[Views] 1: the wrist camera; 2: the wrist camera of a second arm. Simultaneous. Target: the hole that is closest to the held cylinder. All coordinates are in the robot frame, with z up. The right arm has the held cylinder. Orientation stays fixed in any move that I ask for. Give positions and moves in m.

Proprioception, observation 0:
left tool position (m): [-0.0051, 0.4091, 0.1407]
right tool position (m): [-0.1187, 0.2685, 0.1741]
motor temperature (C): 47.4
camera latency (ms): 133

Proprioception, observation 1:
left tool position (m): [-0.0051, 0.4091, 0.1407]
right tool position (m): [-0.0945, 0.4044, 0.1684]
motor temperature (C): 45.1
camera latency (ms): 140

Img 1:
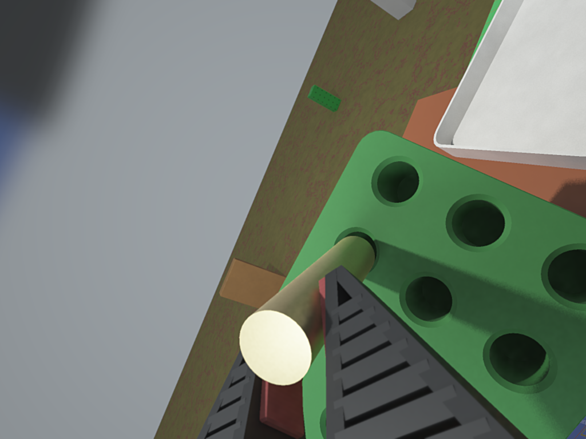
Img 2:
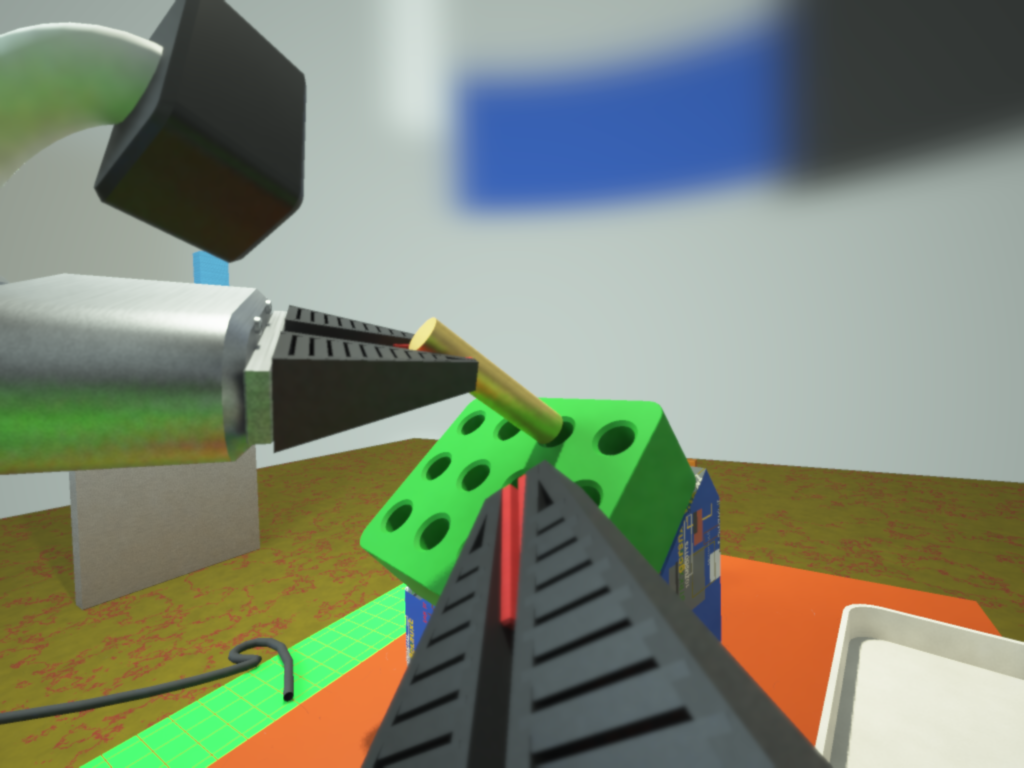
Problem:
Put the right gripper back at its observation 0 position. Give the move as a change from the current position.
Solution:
[-0.0242, -0.1359, 0.0057]
